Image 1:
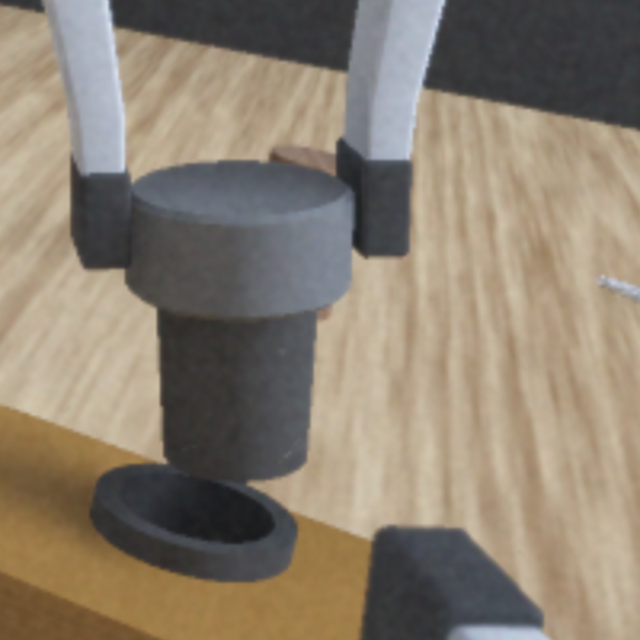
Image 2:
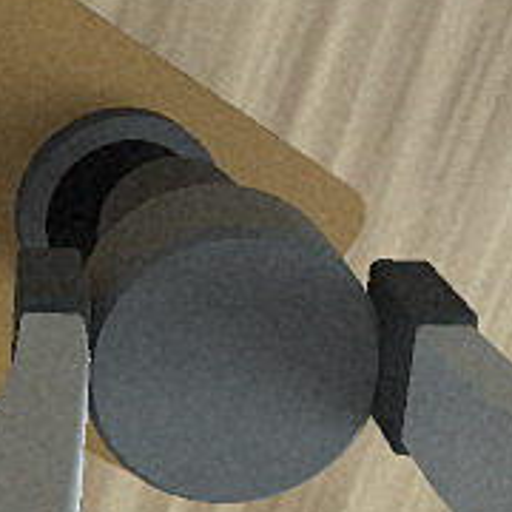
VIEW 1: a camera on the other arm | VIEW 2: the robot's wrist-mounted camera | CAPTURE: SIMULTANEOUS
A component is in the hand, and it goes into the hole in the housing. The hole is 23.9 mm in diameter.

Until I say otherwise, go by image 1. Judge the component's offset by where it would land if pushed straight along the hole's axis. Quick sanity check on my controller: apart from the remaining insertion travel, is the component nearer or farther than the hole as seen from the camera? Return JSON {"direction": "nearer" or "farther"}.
{"direction": "farther"}
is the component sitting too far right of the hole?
yes
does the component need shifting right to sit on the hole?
no
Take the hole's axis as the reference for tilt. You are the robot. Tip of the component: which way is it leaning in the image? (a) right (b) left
a
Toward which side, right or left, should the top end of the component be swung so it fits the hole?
right
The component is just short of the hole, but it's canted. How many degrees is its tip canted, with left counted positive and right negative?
-11.1°
